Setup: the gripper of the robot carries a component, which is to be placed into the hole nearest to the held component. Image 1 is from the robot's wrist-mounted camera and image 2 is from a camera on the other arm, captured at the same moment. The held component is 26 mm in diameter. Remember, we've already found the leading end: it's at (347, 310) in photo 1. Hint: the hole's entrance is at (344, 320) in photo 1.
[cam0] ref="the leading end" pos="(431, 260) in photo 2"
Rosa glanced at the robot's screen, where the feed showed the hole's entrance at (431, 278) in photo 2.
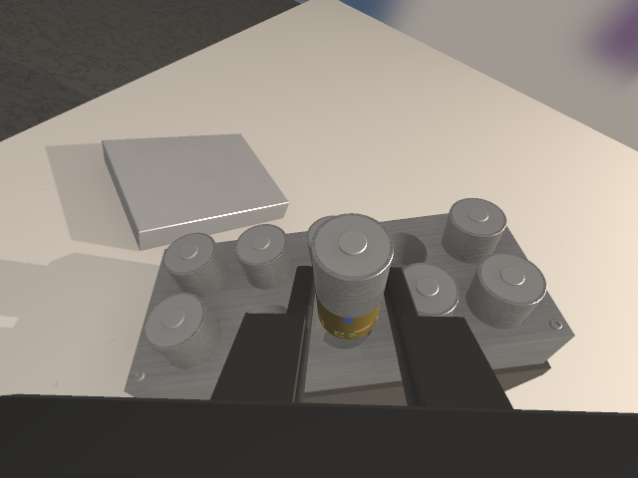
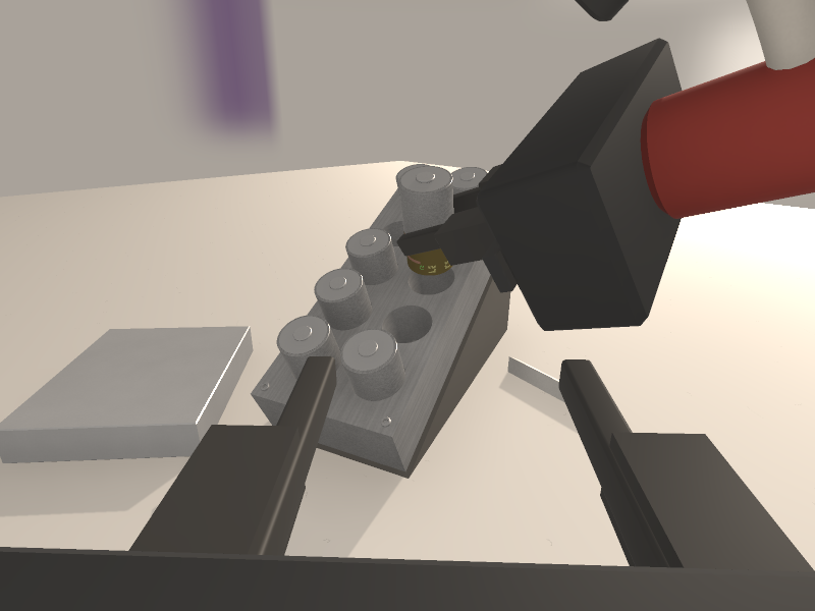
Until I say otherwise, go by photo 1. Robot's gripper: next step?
Tilt the component's back end 3° to the left and 4° further from the camera, pivoting on its leading end. Move the component 1.9 mm to the left and 0.8 mm further from the camera. Then push it straight in.
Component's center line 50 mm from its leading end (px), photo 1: (352, 243)
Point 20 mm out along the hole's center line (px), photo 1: (342, 299)
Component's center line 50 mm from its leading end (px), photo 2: (425, 178)
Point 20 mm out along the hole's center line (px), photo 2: (426, 250)
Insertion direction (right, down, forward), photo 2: [0.17, 0.69, 0.70]
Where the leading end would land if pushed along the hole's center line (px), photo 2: (434, 276)
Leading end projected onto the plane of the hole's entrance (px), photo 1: (348, 322)
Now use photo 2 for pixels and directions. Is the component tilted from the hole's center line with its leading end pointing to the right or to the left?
Left
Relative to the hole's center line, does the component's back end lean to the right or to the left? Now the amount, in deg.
Right, 5°
